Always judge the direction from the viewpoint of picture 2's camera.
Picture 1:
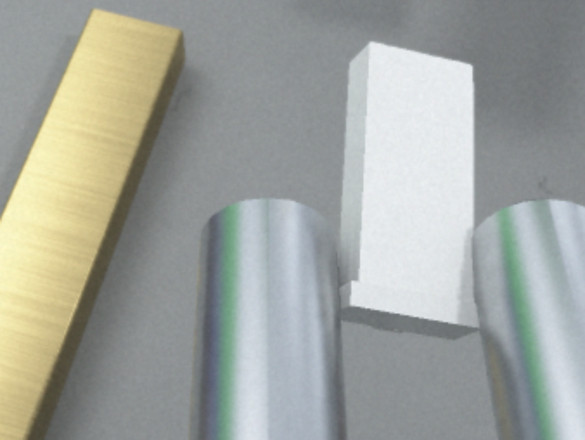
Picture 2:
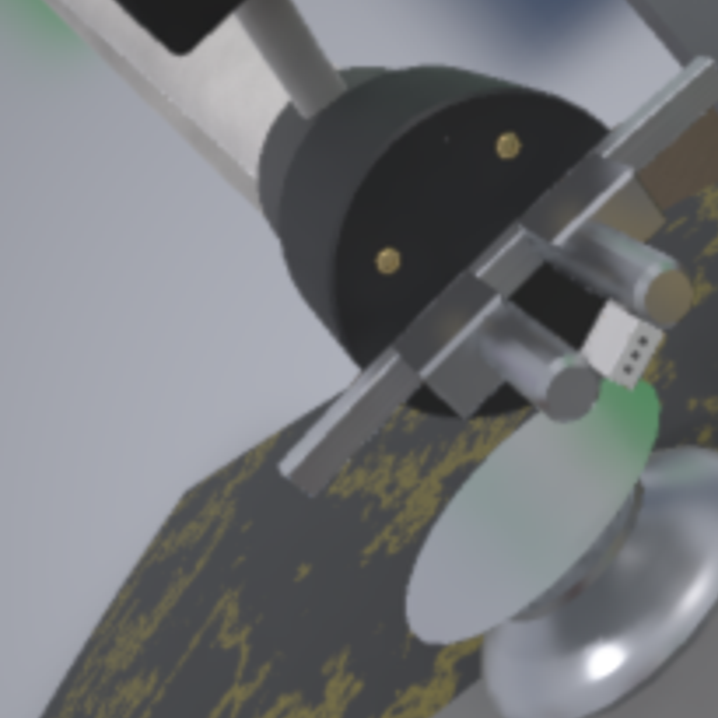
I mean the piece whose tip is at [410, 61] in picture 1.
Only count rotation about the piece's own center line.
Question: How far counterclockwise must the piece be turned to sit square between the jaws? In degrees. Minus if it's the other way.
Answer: -18
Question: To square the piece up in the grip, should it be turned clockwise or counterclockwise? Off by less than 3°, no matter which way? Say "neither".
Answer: Clockwise
